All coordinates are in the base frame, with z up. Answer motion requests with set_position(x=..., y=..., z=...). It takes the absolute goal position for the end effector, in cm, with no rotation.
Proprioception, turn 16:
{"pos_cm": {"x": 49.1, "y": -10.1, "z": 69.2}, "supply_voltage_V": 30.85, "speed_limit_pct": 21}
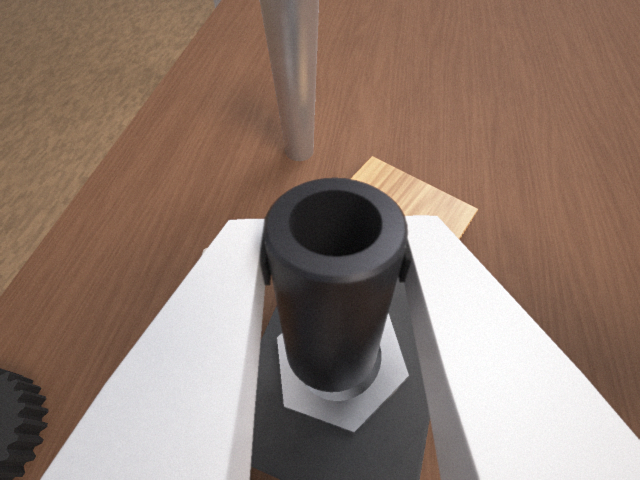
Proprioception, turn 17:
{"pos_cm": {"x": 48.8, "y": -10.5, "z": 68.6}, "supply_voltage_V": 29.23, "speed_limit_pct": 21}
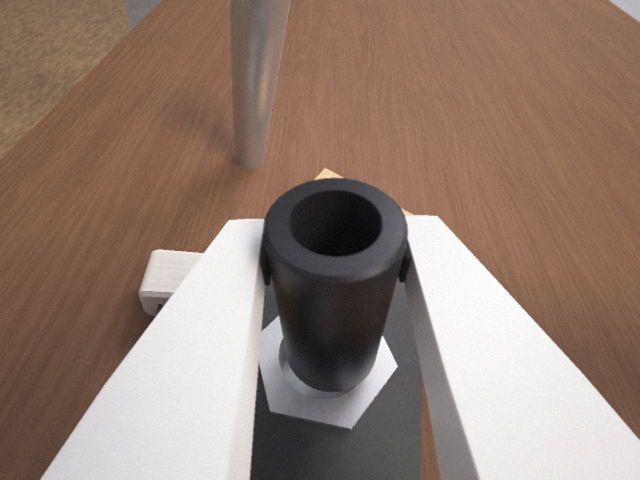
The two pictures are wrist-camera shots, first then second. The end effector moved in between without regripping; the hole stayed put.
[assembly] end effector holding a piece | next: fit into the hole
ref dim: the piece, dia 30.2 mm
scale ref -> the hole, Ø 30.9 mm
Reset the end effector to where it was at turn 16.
set_position(x=49.1, y=-10.1, z=69.2)
